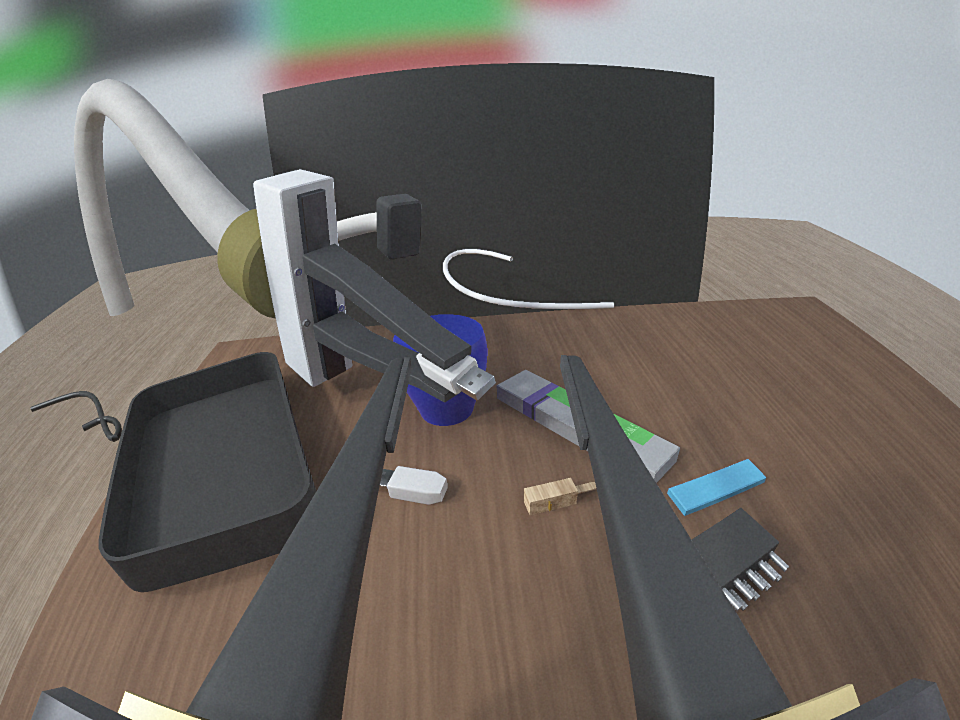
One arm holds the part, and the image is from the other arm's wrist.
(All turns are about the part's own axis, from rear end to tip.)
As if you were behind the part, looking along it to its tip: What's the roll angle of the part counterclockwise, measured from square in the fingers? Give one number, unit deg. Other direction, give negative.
-18

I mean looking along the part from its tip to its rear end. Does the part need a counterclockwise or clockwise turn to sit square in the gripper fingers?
clockwise

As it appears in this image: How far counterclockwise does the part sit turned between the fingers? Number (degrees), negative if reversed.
18
